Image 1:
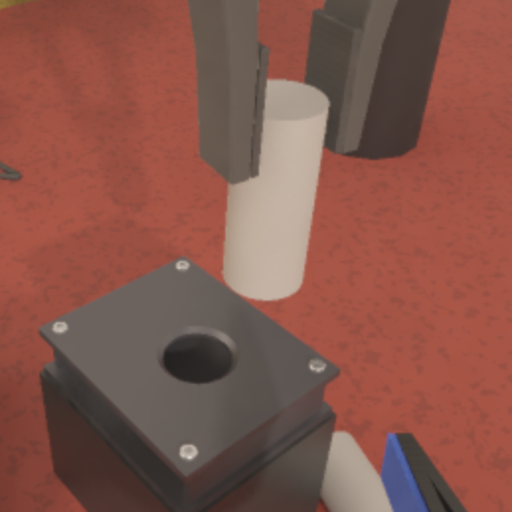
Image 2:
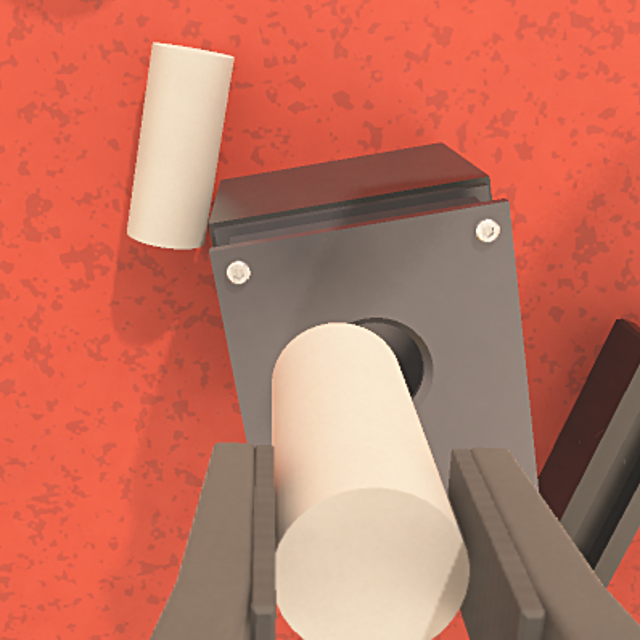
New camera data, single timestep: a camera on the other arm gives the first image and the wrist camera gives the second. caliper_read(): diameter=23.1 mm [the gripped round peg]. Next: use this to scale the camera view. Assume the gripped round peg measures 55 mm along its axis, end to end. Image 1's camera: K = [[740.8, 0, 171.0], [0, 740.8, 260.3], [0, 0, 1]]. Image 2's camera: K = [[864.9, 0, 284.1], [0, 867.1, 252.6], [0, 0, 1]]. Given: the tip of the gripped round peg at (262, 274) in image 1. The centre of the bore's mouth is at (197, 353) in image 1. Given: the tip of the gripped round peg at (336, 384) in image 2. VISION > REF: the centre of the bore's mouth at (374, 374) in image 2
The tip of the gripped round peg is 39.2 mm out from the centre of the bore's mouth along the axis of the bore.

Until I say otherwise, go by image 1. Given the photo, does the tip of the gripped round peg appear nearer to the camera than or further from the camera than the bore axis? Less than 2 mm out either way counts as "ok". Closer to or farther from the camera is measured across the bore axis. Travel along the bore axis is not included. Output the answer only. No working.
nearer
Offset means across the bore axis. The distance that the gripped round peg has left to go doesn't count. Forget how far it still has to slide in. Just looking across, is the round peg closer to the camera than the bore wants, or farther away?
closer
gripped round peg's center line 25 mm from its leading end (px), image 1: (270, 201)
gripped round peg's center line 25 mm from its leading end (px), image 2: (348, 452)
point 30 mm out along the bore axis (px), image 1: (200, 283)
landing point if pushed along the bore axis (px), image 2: (322, 312)
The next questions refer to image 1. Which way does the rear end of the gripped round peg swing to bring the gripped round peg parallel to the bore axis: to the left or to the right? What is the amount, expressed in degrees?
0.2 degrees left
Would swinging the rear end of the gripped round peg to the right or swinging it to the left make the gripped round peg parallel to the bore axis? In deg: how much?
0.2 degrees left
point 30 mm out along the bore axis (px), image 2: (392, 436)
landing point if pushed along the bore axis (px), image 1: (252, 369)
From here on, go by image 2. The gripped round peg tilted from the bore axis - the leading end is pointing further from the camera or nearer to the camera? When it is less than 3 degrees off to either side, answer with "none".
none
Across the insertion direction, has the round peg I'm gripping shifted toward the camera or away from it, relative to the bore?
It has shifted toward the camera.
